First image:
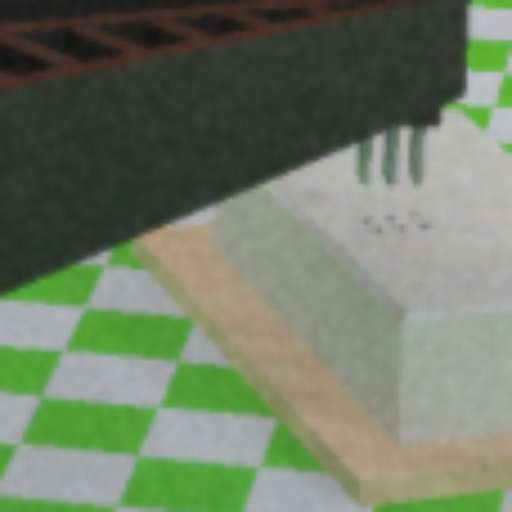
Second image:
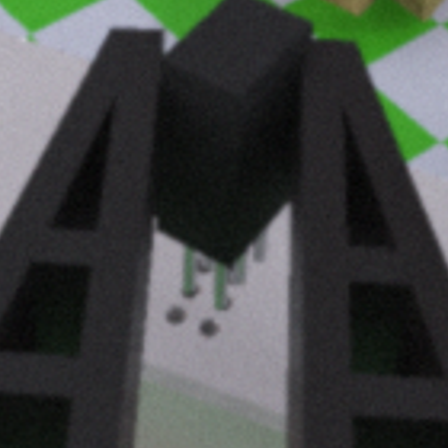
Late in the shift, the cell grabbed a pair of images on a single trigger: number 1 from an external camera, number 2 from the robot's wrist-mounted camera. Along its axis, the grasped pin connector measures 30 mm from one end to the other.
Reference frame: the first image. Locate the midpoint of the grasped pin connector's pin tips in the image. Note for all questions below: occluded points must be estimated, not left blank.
(389, 180)
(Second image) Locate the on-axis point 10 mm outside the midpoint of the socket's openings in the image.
(212, 231)
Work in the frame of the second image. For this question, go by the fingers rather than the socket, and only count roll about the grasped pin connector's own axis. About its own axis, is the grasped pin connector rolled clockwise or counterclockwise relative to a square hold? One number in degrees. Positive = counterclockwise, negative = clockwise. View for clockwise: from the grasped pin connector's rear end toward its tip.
-31
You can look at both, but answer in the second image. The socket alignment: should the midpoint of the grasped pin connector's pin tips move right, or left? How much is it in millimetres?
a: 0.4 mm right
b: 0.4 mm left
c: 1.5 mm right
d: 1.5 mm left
d
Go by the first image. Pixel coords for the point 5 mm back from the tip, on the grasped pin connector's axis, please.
(391, 143)
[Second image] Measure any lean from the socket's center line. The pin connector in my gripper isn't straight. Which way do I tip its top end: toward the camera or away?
Toward the camera.
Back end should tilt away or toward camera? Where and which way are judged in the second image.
toward
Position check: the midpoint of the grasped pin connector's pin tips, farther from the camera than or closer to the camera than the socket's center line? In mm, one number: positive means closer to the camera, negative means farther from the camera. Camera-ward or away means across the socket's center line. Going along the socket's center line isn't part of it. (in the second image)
2.2
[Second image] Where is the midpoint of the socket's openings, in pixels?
(206, 295)
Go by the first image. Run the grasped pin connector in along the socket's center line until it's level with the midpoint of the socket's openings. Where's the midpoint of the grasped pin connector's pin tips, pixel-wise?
(388, 229)
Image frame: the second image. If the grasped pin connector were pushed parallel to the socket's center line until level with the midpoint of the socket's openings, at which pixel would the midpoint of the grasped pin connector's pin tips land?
(219, 314)
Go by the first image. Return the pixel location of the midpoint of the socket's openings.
(393, 222)
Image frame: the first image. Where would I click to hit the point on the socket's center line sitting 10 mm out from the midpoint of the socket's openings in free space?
(395, 150)
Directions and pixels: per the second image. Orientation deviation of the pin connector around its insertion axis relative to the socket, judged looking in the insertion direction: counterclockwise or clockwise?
clockwise
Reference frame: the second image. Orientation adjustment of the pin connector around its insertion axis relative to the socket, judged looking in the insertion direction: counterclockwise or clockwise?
counterclockwise
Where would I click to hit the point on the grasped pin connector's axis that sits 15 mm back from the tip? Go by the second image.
(230, 161)
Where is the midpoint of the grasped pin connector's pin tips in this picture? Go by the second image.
(224, 272)
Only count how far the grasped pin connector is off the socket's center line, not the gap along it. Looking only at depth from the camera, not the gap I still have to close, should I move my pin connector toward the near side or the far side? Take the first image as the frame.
Toward the far side.
